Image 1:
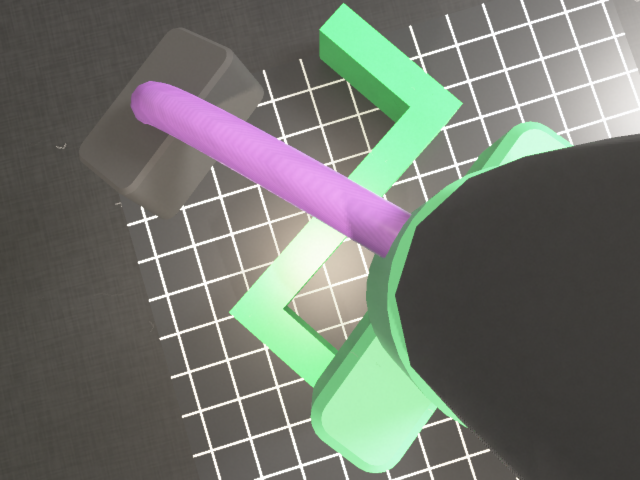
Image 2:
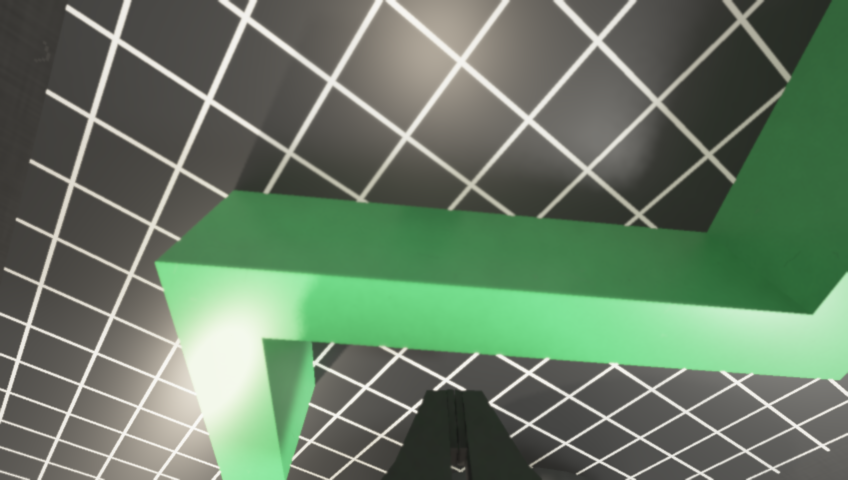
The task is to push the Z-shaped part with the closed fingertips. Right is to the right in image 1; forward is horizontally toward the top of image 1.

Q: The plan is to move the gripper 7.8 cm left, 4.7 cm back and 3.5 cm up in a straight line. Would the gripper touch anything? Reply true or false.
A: true
